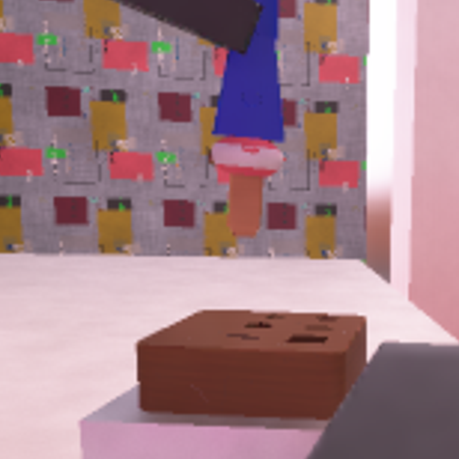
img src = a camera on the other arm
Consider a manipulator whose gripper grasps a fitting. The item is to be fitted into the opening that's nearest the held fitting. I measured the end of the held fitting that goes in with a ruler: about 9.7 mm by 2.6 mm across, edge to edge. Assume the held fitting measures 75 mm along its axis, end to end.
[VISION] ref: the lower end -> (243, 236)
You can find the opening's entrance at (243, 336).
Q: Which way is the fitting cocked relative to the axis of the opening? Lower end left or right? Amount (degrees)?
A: 4° left

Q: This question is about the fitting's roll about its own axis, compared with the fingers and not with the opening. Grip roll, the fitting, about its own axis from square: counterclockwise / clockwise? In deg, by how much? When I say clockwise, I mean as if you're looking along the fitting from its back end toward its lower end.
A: Unclear from this view: somewhere between 8° counterclockwise and 50° counterclockwise. A closer look or another angle would help.

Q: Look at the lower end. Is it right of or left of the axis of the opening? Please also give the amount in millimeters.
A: 0.8 mm right

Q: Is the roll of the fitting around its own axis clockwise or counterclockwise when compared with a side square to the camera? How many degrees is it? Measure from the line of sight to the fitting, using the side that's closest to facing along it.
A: Can't tell exactly from this view: somewhere between 26° clockwise and 16° counterclockwise. I'd look again from closer, or from another side.

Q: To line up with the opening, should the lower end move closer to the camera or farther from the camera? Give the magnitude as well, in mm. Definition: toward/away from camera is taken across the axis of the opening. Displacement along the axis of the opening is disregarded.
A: Hard to tell from this view: probably between 7.0 mm closer and 13.0 mm farther. I'd look again from closer, or from another side.

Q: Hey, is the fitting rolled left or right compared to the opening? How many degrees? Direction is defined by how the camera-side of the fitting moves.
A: Can't tell exactly from this view: somewhere between 14° left and 27° right. I'd look again from closer, or from another side.

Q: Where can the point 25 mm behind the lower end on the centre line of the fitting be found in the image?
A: (247, 149)

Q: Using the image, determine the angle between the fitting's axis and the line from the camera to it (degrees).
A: 85

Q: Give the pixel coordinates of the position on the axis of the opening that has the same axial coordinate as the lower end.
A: (241, 237)

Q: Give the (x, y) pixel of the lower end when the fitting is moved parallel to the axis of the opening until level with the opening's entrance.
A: (245, 333)

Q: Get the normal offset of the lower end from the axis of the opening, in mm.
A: 4.8
